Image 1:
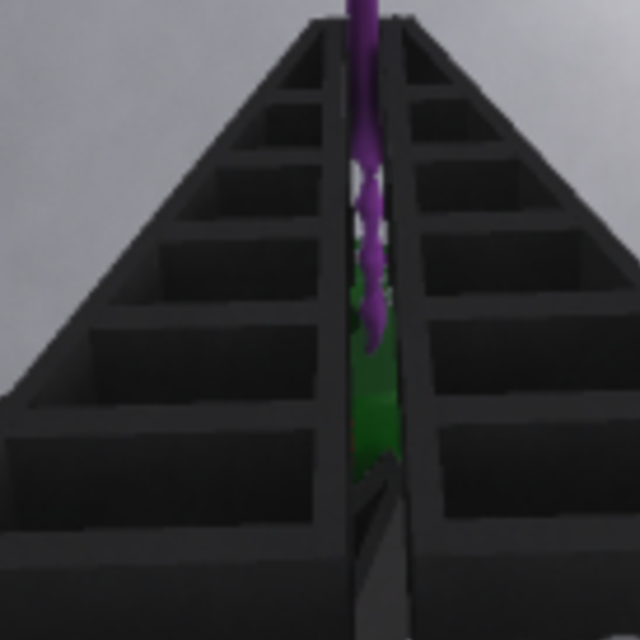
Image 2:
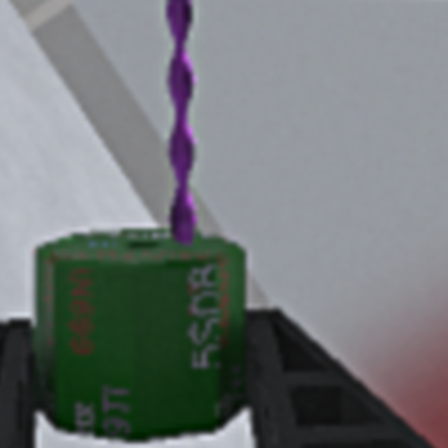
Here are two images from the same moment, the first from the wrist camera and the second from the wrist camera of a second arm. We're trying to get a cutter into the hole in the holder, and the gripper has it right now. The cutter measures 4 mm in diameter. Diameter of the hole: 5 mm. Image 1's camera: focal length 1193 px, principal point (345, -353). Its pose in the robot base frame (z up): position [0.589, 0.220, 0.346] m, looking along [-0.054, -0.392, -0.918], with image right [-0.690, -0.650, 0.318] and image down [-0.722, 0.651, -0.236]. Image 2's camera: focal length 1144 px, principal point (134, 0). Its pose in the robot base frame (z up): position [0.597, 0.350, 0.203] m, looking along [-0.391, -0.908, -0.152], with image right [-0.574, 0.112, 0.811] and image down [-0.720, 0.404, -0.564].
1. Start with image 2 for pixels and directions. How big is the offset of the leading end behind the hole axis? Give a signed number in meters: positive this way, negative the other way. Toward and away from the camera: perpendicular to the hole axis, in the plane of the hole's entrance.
+0.001
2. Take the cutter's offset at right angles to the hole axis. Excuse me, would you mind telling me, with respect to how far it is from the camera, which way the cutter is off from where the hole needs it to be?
Too far from the camera
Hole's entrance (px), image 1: (344, 318)
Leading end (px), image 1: (373, 343)
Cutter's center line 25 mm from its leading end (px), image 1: (368, 213)
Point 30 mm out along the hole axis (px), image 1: (337, 163)
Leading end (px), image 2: (182, 242)
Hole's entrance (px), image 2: (142, 244)
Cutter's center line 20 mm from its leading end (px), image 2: (180, 104)
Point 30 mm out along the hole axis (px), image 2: (139, 36)
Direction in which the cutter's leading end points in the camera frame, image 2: [0.01, 1.00, -0.04]
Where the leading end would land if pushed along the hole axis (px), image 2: (182, 243)
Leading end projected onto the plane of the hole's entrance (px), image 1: (373, 343)
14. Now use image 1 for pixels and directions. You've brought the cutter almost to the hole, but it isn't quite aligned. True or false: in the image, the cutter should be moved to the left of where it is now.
True
